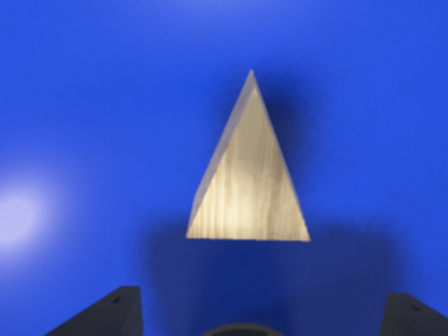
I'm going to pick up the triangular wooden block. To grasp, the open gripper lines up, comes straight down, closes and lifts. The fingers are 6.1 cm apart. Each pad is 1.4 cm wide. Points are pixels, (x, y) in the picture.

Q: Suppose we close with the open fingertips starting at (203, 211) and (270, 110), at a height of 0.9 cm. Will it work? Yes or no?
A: No
